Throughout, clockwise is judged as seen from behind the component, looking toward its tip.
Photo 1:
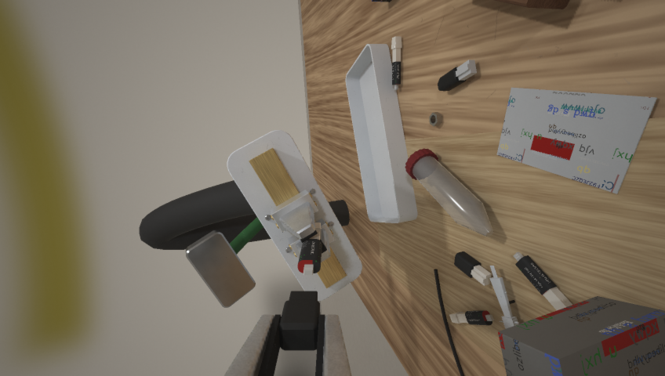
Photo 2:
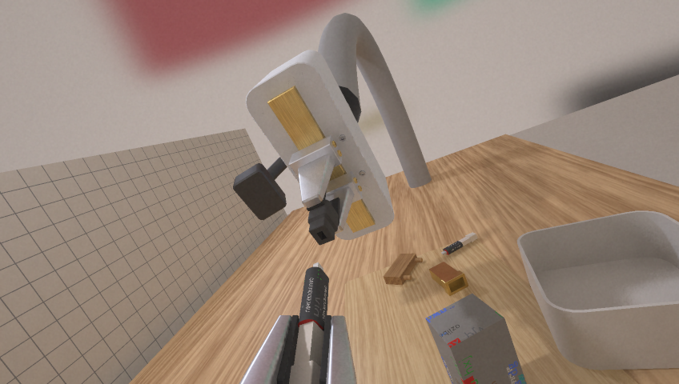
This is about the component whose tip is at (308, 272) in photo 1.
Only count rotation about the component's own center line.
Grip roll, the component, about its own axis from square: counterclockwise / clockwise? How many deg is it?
counterclockwise, 27.6 degrees

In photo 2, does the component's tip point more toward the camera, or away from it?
away
